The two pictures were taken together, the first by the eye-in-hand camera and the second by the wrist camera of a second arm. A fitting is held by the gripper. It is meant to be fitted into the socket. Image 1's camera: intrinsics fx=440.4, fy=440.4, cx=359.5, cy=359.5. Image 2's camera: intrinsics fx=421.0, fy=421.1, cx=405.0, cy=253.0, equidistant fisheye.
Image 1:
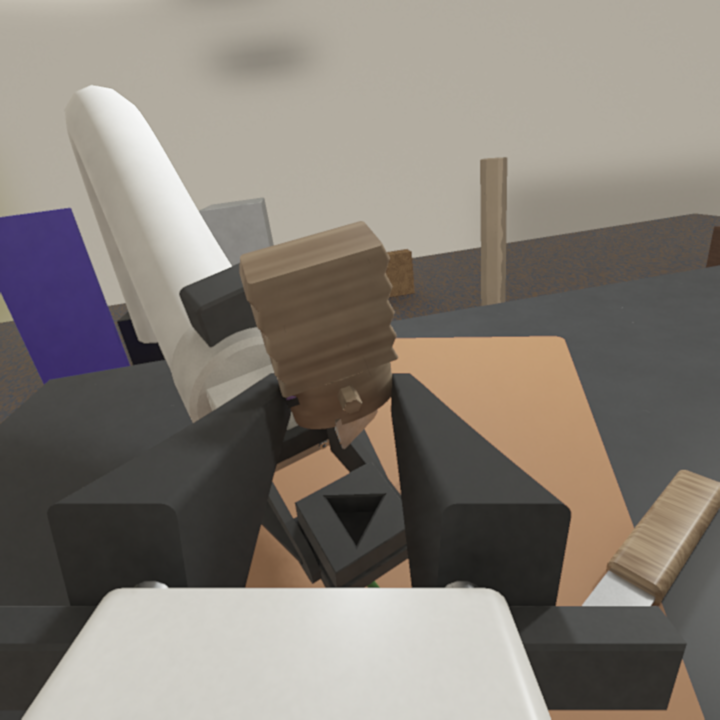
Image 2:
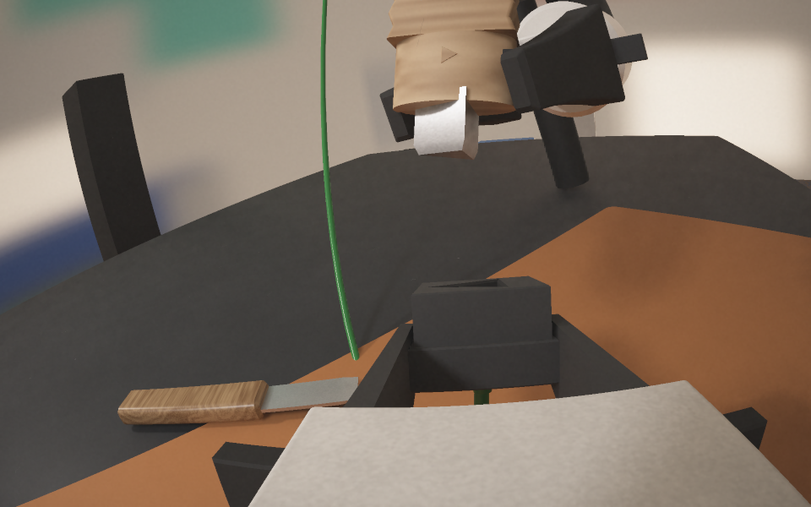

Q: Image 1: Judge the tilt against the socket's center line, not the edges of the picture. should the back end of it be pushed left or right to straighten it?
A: right
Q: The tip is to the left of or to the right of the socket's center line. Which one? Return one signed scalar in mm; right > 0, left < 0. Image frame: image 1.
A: -2
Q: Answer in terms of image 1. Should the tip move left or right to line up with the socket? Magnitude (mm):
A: Right, 2 mm
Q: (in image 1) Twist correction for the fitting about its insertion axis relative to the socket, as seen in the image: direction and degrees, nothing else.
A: counterclockwise 13°
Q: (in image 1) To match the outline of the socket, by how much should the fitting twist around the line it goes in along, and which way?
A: Anticlockwise, 13°.
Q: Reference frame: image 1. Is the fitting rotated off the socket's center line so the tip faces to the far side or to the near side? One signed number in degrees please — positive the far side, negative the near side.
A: 1
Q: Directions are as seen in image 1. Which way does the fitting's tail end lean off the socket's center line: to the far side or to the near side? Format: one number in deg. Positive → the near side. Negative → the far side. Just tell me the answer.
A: 1
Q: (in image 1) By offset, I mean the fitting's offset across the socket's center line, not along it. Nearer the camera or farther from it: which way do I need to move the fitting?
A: Nearer the camera.
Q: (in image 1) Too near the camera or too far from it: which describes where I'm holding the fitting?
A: Too far from it.
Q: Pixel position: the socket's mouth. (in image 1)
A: [355, 511]
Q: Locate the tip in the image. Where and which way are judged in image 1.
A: [350, 427]
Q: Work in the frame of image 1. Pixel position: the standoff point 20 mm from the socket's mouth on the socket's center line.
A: [355, 480]
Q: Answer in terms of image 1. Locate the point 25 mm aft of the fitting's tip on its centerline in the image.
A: [337, 372]
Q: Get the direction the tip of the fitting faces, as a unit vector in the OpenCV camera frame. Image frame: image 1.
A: [0.12, 0.72, 0.69]
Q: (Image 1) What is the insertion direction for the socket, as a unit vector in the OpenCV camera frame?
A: [-0.01, 0.73, 0.68]
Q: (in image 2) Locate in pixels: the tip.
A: [451, 155]
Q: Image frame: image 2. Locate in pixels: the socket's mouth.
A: [478, 284]
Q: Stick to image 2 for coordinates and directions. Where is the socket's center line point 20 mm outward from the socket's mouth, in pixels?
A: [473, 208]
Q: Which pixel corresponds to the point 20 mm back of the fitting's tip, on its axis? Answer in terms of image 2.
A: [454, 77]
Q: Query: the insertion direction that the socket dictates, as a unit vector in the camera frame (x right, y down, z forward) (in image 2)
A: [0.07, 1.00, 0.01]
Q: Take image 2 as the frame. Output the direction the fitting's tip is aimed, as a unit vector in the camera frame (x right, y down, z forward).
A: [-0.05, 1.00, 0.08]
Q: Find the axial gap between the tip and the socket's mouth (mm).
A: 33 mm
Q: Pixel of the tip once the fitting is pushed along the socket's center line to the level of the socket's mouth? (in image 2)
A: [461, 289]
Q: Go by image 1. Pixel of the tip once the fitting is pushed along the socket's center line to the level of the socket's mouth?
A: [350, 482]
